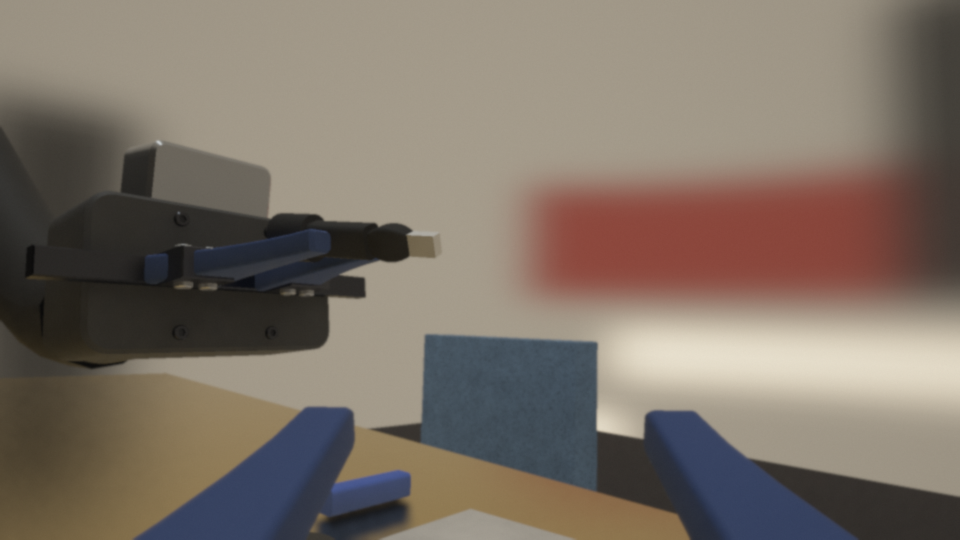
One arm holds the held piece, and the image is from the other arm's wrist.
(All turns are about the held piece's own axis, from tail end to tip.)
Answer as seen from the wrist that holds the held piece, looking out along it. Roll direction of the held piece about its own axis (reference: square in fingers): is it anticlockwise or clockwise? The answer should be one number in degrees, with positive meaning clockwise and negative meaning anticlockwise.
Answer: 24
